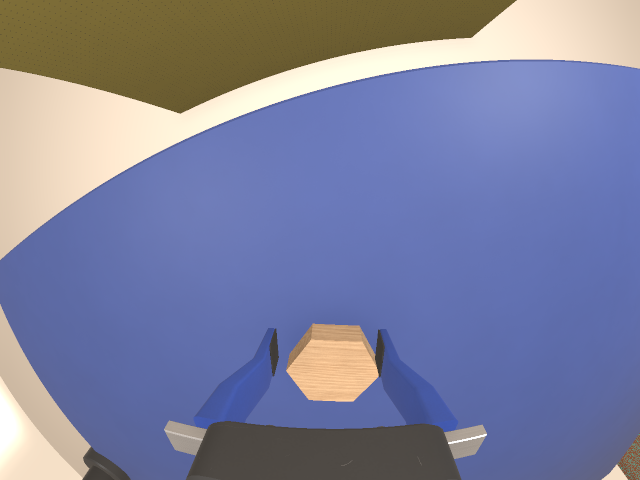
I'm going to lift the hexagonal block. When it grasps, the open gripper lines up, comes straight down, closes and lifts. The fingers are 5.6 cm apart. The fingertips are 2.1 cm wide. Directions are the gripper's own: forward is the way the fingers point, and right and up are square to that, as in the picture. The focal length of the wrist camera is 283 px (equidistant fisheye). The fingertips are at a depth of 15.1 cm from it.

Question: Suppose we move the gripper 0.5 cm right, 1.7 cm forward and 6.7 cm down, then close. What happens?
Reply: The fingers miss it, and close on air.

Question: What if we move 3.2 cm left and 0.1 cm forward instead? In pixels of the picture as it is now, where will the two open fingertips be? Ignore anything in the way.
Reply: [224, 338] and [319, 344]

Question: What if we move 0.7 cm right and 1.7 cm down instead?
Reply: [291, 366] and [385, 366]
